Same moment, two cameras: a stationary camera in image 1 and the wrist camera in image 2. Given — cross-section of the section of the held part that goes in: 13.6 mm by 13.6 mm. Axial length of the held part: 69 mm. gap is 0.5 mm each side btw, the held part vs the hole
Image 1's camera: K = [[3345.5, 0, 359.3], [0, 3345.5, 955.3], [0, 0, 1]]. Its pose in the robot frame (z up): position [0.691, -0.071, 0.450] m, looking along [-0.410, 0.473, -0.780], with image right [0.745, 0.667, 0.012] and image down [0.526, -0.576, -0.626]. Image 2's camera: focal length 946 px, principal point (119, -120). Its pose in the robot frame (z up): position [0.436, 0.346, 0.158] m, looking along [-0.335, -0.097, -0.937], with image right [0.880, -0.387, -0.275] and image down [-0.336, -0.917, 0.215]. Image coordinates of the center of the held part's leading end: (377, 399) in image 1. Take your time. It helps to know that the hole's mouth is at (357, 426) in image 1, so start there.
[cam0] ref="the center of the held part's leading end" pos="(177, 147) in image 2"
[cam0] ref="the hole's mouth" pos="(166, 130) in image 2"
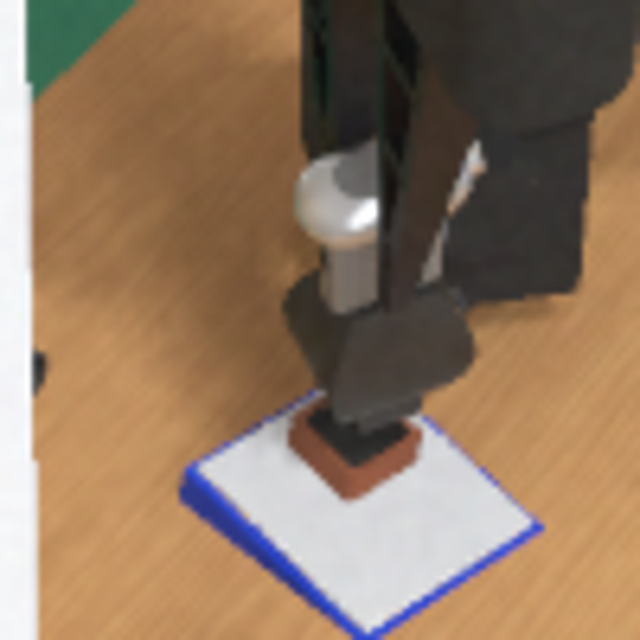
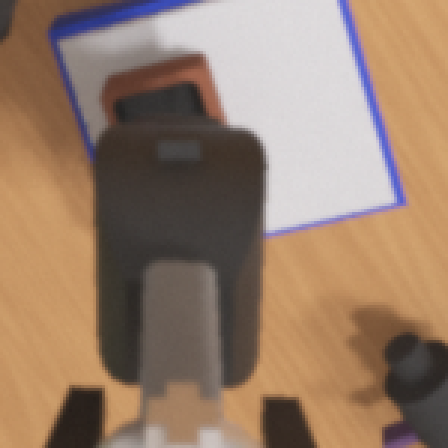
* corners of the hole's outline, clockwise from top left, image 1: (303, 419), (360, 385), (410, 433), (354, 468)
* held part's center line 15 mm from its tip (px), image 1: (378, 353)
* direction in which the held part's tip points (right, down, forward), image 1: [-0.01, 0.42, 0.91]
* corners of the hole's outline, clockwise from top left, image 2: (112, 101), (195, 80), (220, 159), (138, 179)
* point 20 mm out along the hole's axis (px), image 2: (158, 188)
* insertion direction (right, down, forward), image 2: [0.11, -0.17, 0.98]
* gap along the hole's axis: 9.8 mm
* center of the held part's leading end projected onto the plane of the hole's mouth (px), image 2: (180, 121)
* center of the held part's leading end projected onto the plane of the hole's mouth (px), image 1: (370, 433)
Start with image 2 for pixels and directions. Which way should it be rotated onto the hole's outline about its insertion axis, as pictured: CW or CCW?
CCW
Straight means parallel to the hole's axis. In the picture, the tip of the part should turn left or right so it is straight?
right
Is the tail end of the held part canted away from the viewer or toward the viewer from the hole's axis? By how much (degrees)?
9 degrees away
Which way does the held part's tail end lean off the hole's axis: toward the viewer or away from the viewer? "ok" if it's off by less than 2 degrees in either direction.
away
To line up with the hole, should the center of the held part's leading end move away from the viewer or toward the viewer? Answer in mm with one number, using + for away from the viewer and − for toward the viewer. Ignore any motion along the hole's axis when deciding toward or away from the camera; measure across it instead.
2.0
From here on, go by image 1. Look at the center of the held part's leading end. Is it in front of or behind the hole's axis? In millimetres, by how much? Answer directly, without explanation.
1.0 mm in front
